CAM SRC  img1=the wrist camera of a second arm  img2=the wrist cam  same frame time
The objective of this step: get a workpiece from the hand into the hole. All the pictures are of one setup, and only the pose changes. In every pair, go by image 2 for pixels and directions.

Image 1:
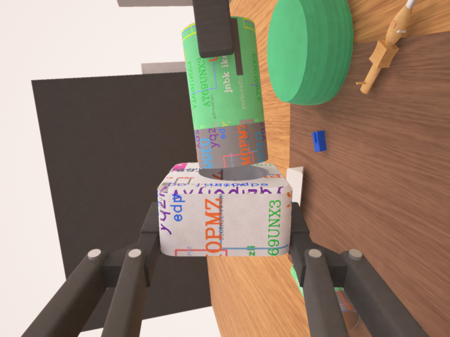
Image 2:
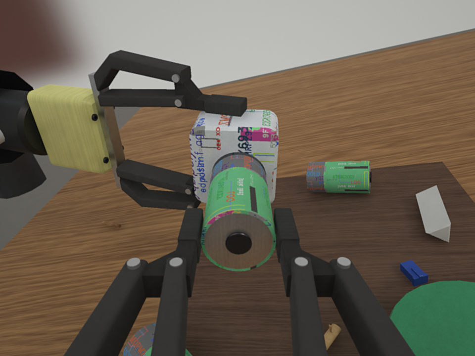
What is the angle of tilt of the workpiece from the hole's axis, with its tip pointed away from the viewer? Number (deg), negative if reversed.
8
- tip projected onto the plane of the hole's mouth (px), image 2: [238, 176]

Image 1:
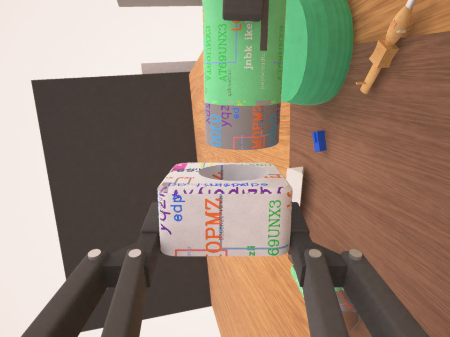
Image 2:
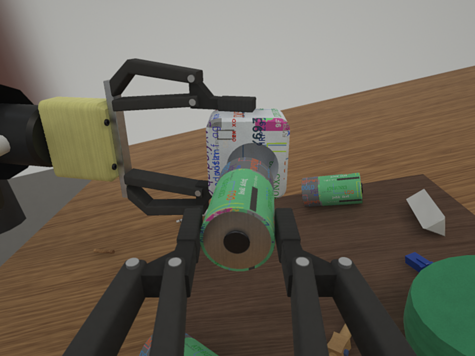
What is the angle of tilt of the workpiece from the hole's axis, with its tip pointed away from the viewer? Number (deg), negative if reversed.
1
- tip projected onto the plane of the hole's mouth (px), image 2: [245, 172]

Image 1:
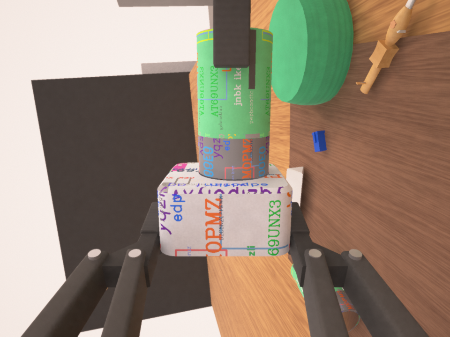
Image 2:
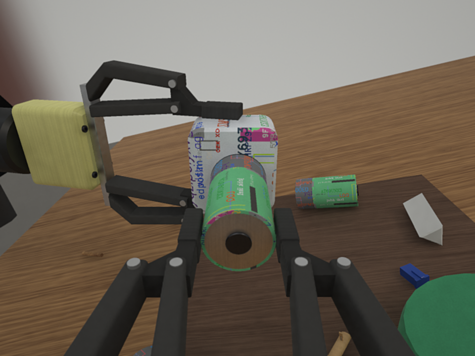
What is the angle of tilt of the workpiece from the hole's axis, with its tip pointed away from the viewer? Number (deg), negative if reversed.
0
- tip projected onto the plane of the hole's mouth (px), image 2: [238, 179]

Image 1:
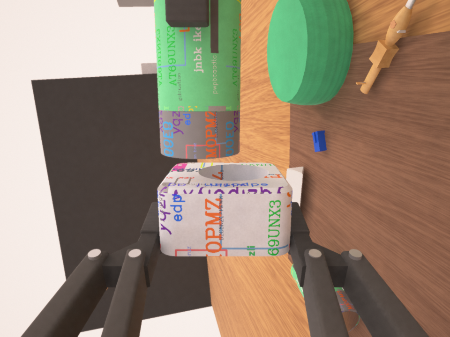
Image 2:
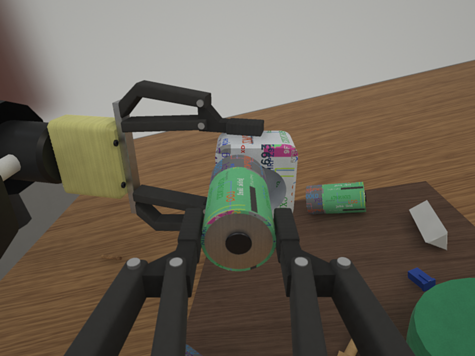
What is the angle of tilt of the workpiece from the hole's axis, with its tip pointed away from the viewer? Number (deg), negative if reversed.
0
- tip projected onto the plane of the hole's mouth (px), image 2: [238, 171]

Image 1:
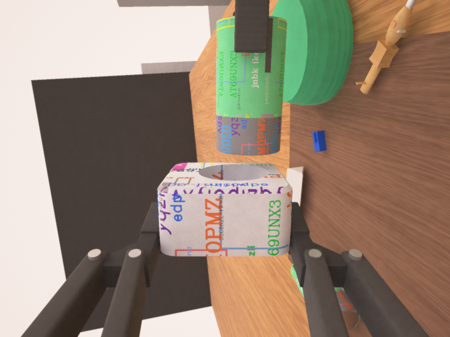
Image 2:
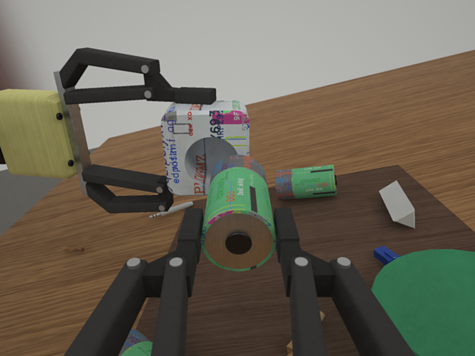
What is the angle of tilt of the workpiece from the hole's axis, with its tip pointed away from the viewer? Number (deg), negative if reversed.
-1
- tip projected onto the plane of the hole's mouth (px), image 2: [237, 174]
